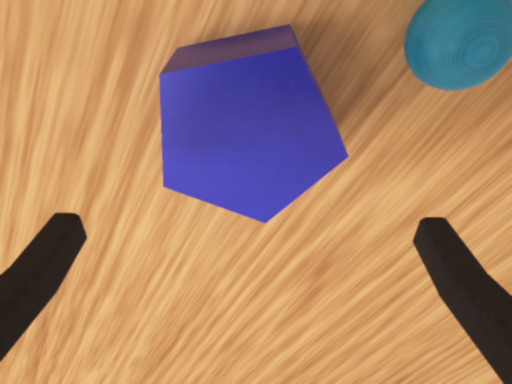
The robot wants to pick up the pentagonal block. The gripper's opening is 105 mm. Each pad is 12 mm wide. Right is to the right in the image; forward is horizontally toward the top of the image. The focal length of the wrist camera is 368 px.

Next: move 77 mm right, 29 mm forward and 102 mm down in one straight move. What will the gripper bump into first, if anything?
The pentagonal block
